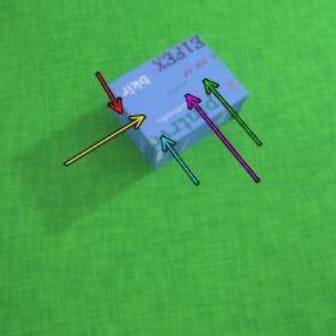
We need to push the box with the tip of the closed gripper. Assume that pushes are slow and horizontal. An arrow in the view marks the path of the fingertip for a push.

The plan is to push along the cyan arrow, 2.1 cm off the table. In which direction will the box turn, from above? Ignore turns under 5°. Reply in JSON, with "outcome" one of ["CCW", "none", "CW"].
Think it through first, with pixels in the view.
The push goes from (197, 183) to (162, 138).
In the view, it goes mostly up.
The center of mass is at (175, 101). Projected to the push's height, it's at (176, 97).
The push's line passes left of the center of mass.
Pushing up, left of the center of mass, turns it clockwise.
Answer: {"outcome": "CW"}
